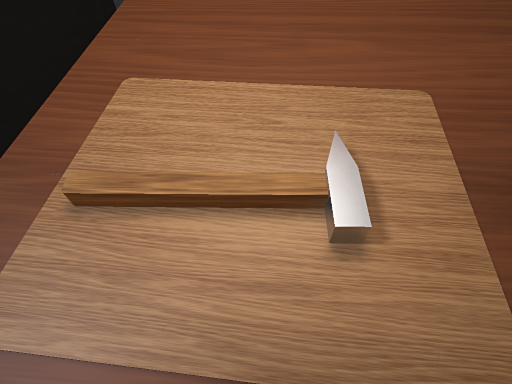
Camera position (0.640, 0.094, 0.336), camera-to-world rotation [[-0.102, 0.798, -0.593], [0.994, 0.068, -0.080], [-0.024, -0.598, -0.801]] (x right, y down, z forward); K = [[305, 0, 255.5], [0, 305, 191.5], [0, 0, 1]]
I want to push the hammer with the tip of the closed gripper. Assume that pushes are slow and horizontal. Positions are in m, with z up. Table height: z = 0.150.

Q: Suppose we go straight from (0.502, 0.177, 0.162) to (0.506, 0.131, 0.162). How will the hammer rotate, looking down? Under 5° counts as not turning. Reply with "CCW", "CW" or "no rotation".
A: no rotation
